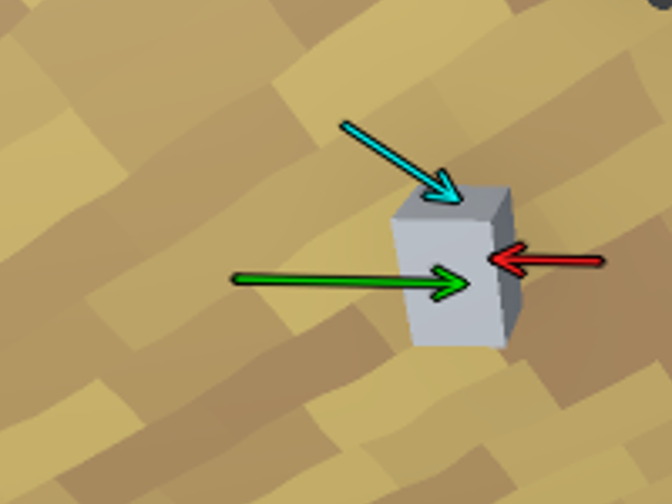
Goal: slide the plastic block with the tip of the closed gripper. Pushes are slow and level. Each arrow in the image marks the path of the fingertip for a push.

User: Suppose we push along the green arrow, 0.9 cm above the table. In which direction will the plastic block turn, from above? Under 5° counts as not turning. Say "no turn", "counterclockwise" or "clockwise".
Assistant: counterclockwise
